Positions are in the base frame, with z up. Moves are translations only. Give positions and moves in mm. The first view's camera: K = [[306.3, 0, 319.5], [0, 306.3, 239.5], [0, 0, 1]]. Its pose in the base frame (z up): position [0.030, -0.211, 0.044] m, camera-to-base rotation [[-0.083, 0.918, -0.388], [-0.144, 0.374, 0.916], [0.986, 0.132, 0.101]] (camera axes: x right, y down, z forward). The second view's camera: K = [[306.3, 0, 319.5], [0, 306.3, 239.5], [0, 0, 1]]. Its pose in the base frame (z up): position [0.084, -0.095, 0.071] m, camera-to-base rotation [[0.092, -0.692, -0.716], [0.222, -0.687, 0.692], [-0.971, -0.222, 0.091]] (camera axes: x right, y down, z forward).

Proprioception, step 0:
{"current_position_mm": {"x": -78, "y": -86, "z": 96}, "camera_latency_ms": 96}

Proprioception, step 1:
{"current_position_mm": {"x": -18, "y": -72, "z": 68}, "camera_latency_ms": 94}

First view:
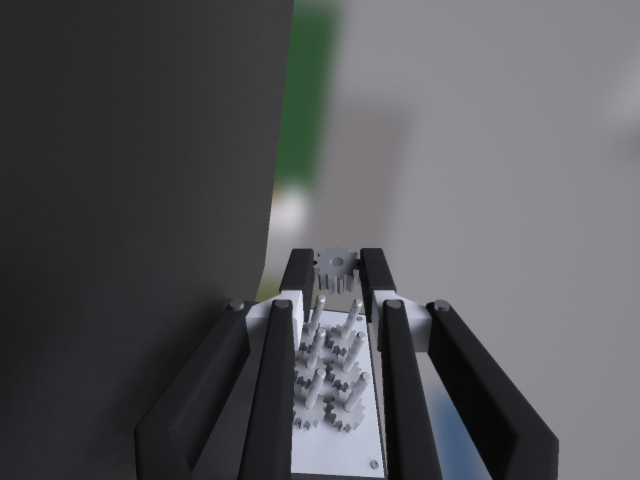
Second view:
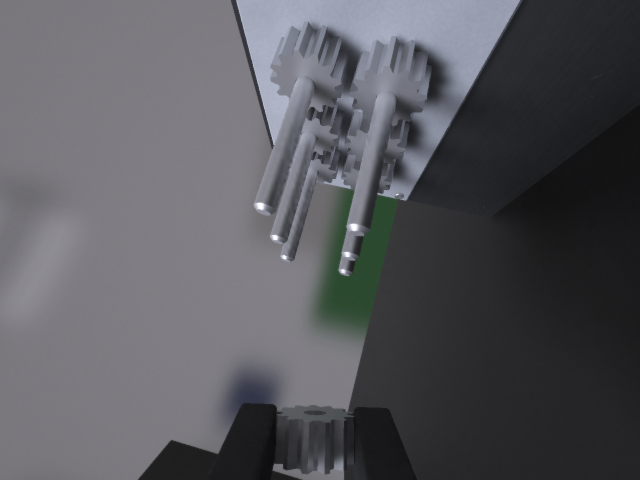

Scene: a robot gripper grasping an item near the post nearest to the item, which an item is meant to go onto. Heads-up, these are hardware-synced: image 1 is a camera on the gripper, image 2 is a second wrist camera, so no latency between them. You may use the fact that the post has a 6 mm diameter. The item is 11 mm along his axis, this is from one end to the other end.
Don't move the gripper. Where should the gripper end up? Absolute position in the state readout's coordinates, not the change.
{"x": -18, "y": -72, "z": 68}

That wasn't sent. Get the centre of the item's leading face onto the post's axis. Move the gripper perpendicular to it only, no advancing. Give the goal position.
{"x": -17, "y": -72, "z": 68}
